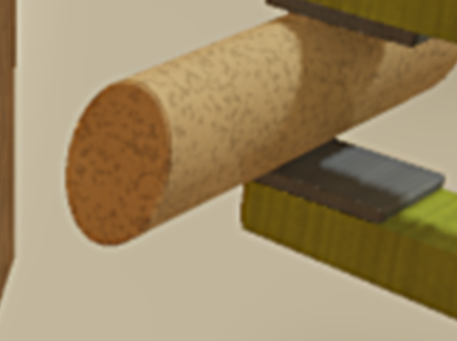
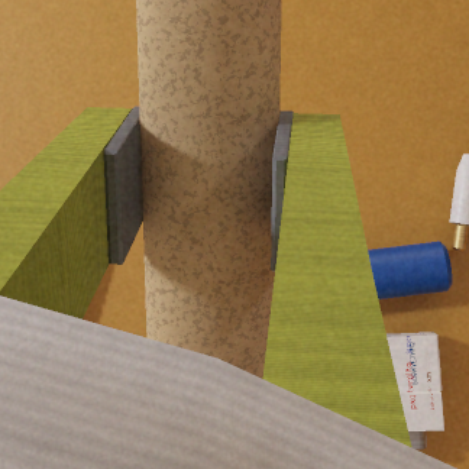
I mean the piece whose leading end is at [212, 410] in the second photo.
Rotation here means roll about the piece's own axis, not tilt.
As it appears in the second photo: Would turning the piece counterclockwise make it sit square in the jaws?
no
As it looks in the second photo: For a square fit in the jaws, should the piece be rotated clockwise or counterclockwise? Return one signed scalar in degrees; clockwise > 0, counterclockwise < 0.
14
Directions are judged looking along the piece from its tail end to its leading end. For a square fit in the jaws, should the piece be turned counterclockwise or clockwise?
clockwise
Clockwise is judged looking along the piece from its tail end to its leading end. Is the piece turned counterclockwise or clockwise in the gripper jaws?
counterclockwise
